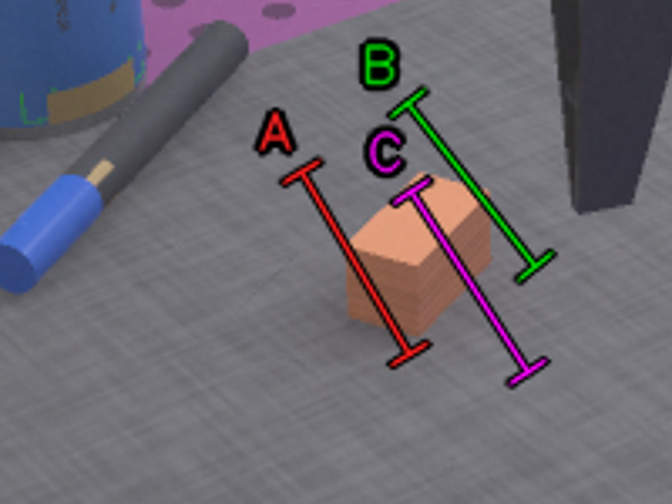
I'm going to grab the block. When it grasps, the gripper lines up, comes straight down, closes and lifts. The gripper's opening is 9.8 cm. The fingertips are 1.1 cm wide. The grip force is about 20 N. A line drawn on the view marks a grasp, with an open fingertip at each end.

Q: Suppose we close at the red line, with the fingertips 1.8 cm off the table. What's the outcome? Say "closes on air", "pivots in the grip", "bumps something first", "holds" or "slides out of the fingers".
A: slides out of the fingers
